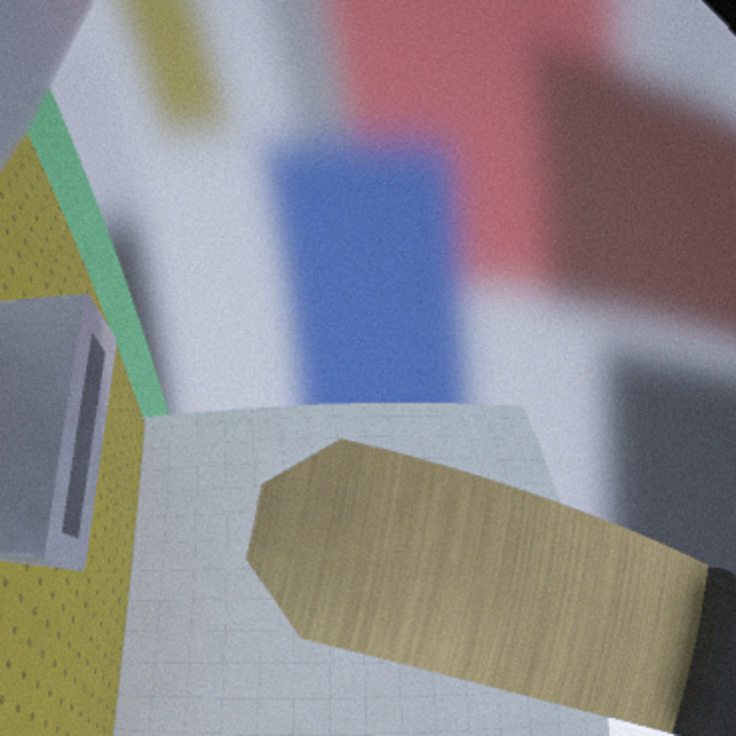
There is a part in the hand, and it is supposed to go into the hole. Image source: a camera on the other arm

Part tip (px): (253, 521)
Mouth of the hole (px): (85, 434)
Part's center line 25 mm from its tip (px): (459, 573)
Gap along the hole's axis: 22.1 mm
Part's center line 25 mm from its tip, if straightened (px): (462, 552)
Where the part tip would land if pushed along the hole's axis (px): (71, 503)
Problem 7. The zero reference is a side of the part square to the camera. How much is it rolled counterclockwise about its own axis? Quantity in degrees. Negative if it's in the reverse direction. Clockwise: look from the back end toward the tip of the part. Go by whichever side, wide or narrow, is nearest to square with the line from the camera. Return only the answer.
-5
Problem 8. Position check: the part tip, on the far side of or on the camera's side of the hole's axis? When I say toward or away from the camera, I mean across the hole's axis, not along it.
Camera's side
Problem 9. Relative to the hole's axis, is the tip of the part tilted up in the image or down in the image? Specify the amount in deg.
6° up
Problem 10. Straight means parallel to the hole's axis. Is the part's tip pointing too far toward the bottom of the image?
No
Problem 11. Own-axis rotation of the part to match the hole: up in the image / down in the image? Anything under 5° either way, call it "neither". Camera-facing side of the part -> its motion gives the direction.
neither
